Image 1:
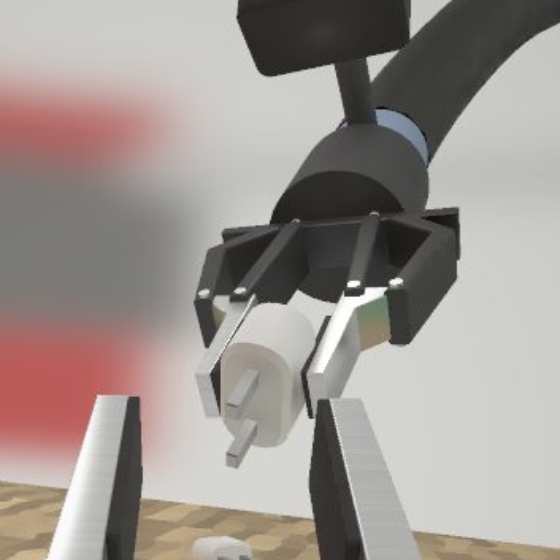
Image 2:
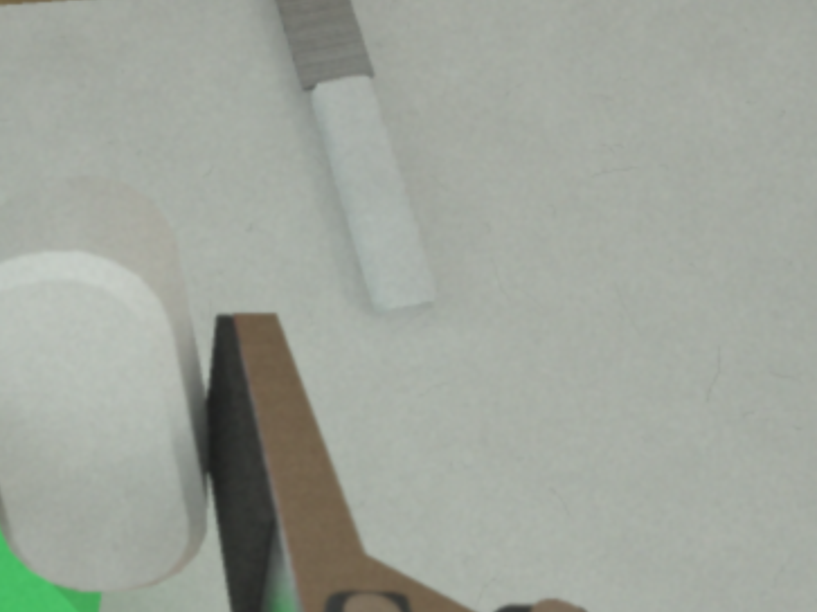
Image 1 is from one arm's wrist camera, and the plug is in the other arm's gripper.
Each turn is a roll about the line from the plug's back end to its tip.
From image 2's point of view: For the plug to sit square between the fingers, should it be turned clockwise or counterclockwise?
Clockwise
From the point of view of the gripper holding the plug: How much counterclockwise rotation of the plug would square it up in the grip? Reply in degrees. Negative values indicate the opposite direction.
-13.8
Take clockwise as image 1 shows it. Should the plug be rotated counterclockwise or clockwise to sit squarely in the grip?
Counterclockwise
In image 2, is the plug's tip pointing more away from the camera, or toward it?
Away
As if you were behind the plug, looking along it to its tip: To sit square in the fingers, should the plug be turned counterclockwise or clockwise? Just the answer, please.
Clockwise
